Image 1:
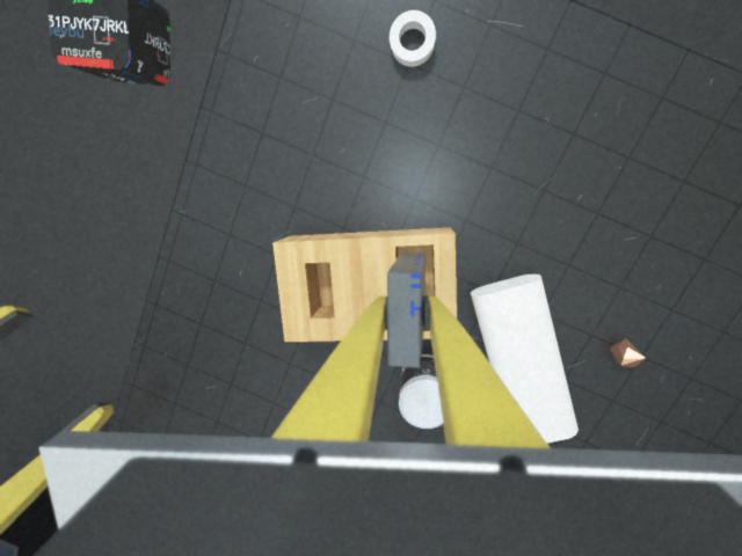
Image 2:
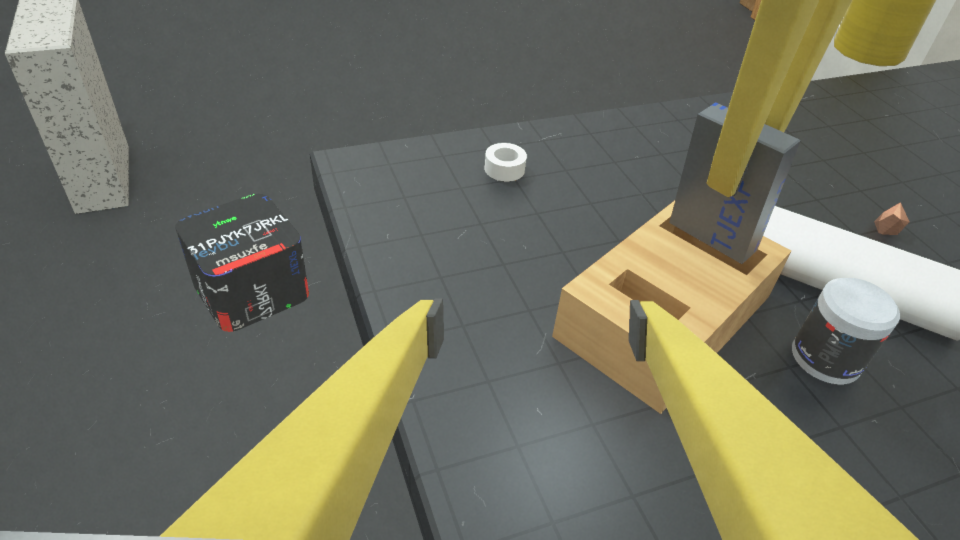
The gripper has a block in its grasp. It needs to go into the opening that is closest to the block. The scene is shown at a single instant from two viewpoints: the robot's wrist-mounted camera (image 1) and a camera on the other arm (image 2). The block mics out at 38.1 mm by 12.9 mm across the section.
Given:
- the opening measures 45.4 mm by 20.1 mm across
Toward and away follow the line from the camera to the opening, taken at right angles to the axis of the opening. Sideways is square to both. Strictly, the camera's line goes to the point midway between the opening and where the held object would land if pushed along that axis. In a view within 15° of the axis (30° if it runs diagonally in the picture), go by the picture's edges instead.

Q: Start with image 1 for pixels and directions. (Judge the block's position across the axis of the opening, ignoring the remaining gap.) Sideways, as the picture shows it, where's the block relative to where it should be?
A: Too far left
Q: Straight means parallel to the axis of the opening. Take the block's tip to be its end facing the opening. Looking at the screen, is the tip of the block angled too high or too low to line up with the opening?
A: Too low
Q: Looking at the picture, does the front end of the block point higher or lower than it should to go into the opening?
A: lower
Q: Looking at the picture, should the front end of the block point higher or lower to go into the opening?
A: higher
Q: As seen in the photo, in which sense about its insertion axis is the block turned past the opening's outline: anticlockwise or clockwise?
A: clockwise
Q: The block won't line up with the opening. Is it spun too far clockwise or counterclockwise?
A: It's spun 3° too far clockwise.
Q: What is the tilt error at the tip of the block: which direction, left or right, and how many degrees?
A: Right, 3°
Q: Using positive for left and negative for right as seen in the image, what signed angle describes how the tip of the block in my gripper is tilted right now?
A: -3°
